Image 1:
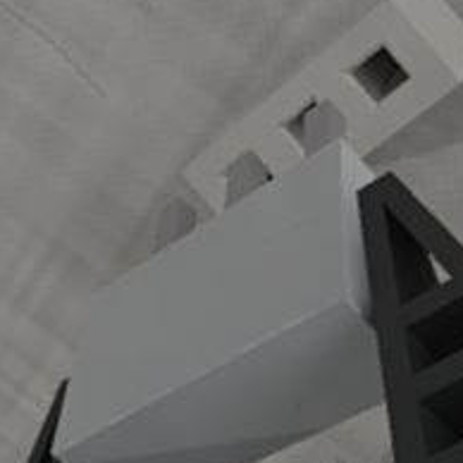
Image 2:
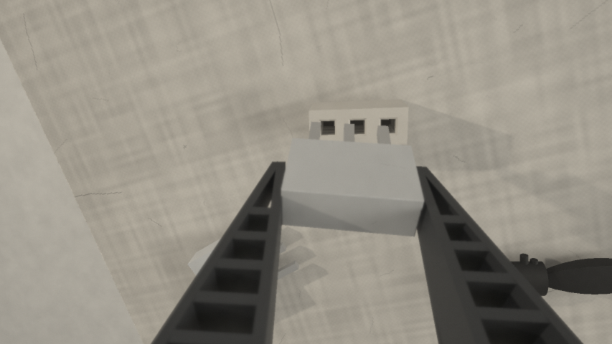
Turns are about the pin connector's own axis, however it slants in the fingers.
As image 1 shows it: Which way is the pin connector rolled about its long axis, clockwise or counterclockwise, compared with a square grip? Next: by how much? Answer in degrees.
0.0°
